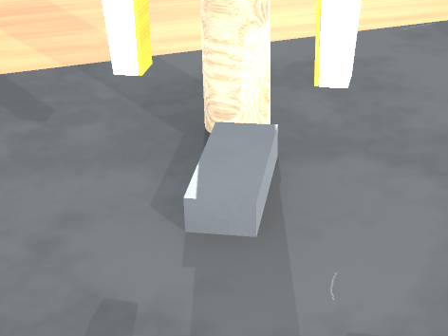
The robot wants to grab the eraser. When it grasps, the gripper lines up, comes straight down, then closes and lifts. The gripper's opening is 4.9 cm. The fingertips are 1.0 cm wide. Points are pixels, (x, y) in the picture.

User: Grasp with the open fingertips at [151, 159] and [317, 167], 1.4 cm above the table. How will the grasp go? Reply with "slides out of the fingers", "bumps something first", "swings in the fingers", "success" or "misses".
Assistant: misses
